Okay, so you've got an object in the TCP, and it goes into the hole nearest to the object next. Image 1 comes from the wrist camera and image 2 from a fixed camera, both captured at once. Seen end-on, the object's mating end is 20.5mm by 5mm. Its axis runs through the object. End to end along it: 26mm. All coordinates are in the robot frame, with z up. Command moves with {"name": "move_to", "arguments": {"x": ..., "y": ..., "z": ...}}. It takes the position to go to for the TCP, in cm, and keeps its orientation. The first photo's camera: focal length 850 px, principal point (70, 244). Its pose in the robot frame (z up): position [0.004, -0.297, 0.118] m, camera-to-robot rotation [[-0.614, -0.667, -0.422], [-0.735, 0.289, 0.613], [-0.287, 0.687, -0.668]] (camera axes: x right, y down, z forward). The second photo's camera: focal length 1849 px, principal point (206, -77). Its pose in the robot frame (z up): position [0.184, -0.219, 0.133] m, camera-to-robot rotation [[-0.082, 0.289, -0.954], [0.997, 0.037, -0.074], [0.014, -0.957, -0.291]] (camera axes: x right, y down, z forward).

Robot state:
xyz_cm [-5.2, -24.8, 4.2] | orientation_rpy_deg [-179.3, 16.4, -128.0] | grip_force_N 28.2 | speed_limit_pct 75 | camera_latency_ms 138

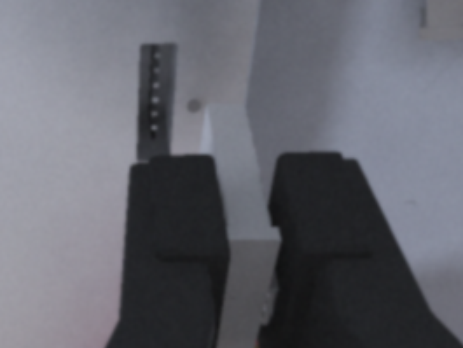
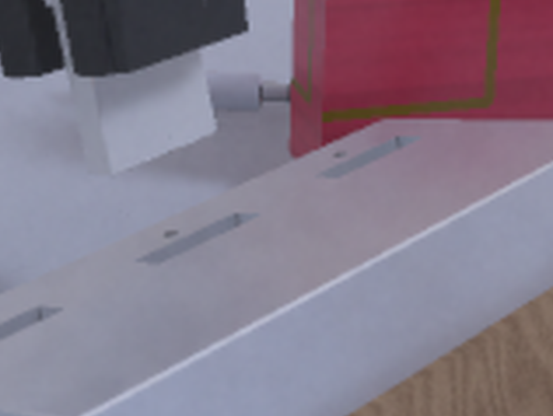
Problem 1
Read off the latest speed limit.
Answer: 75%
